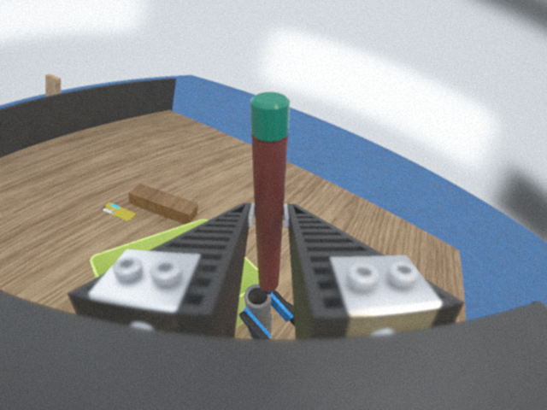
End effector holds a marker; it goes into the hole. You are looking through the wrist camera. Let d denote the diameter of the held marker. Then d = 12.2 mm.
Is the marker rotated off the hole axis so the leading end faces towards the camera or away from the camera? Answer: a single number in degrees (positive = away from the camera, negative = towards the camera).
+1

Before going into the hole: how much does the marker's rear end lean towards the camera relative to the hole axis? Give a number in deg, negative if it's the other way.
+1

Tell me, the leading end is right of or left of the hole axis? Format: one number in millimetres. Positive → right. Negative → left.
+7.1

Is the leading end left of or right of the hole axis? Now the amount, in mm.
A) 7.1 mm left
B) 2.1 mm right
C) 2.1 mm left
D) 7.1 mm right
D

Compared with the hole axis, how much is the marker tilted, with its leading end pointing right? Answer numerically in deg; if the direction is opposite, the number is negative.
+1
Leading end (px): (268,295)
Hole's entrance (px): (257,295)
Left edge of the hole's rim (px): (247,295)
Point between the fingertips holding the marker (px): (269,208)
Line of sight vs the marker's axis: 26 deg
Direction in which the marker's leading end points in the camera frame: [-0.02, 0.70, 0.72]
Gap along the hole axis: 0.2 mm
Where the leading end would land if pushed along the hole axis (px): (268,295)
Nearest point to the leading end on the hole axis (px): (257,295)
